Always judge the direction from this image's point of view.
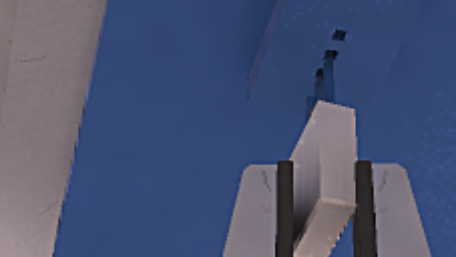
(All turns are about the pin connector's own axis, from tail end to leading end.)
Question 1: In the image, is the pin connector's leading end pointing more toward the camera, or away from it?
Away
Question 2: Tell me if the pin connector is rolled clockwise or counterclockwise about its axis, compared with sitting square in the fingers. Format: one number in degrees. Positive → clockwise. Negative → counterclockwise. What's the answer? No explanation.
19
